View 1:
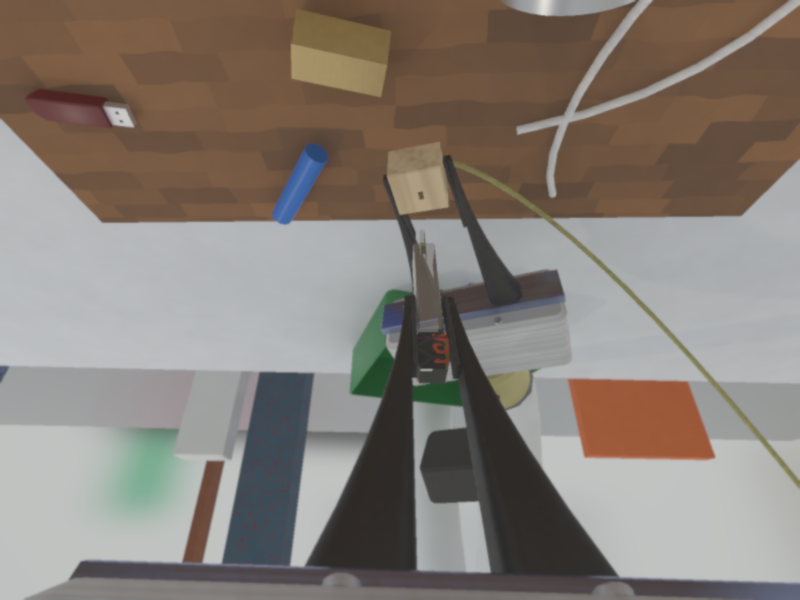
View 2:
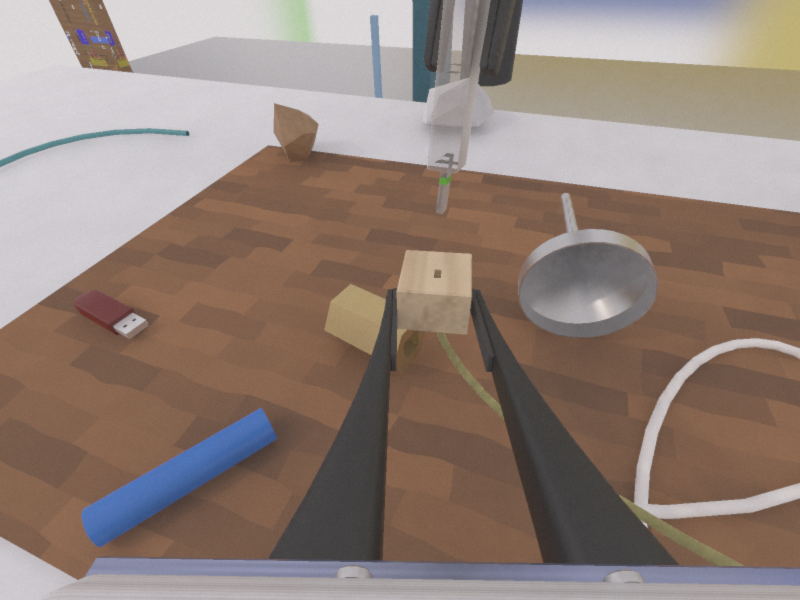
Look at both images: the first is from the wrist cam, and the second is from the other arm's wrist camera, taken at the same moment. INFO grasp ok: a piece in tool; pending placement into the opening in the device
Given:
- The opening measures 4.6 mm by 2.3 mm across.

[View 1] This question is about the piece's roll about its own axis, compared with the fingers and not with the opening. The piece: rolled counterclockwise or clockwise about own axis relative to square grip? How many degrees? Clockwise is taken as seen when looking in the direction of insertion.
Can't tell exactly from this view: somewhere between 10° clockwise and 19° counterclockwise. I'd look again from closer, or from another side.

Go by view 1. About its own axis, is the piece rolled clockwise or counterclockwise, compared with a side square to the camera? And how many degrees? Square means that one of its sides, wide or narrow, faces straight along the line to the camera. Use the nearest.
Unclear from this view: somewhere between 23° clockwise and 9° counterclockwise. A closer look or another angle would help.

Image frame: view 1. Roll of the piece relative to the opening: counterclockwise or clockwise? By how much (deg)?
Can't tell exactly from this view: probably between 27° clockwise and 2° counterclockwise. I'd look again from closer, or from another side.

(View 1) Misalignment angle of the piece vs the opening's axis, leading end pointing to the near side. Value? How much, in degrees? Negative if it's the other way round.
-8

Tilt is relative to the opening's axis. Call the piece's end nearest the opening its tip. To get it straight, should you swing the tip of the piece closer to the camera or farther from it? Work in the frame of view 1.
closer

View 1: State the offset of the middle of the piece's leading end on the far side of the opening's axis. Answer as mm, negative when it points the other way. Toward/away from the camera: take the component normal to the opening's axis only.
0.0

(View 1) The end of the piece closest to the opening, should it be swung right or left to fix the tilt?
It should be swung right.

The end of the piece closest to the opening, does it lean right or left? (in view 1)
It leans left.
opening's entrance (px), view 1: [421, 195]
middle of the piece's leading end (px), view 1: [421, 233]
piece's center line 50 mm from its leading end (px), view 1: [429, 330]
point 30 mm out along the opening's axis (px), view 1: [421, 247]
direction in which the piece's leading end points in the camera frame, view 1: [-0.01, -0.75, 0.66]
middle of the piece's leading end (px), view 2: [441, 211]
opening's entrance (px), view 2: [437, 273]
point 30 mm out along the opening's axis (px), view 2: [442, 186]
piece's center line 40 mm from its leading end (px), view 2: [461, 50]
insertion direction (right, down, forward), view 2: [0.02, 0.77, 0.63]
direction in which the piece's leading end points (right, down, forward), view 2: [-0.06, 0.84, 0.54]
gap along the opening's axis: 22.5 mm
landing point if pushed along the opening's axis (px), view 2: [438, 273]
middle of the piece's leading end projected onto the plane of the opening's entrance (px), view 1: [421, 195]
